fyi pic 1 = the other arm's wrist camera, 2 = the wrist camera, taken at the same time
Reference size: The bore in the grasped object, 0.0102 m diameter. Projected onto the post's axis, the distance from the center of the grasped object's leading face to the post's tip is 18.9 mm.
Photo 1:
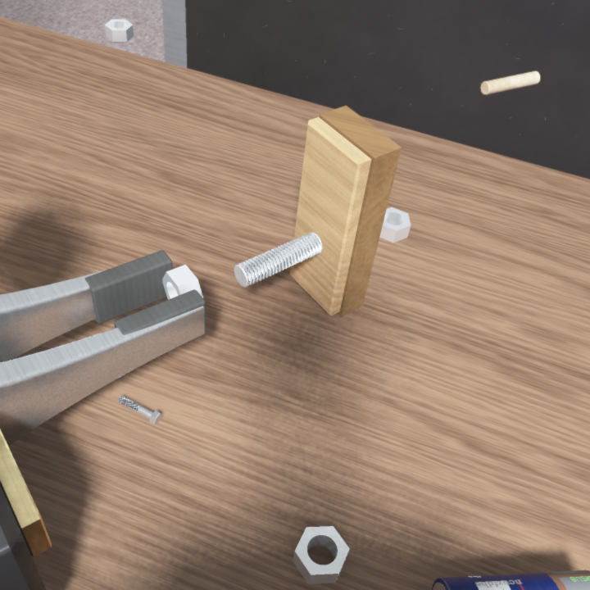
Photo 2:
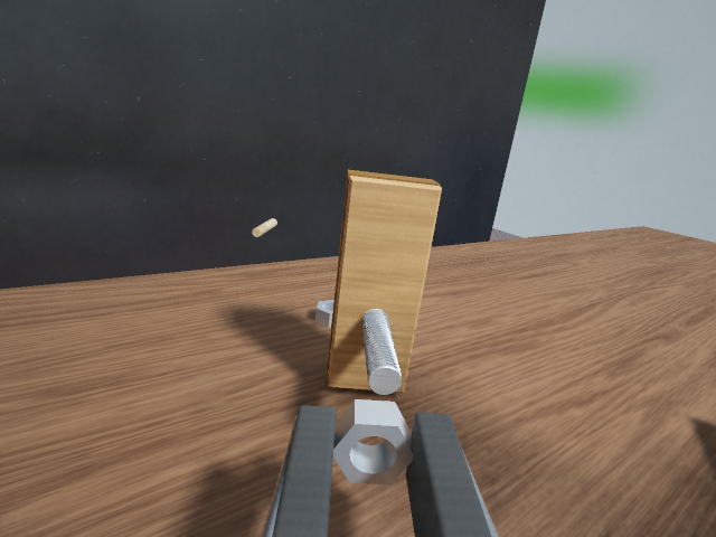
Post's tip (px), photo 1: (240, 276)
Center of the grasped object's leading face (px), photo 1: (192, 286)
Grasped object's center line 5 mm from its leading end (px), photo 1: (181, 291)
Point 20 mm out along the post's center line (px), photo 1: (196, 295)
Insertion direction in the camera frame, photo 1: [0.80, -0.39, 0.46]
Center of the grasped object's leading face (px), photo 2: (371, 427)
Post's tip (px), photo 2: (385, 381)
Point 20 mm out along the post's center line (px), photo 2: (393, 432)
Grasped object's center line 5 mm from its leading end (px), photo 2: (372, 443)
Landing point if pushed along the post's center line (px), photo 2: (367, 380)
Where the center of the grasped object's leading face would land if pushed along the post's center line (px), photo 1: (233, 268)

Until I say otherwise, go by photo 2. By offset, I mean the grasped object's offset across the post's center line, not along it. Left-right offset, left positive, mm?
5.0 mm

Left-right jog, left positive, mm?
-5.0 mm

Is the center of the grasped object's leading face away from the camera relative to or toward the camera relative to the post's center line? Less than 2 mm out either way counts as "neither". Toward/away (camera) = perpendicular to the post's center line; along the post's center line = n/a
neither

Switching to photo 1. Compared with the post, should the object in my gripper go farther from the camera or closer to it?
It should go closer to the camera.

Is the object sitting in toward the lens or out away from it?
out
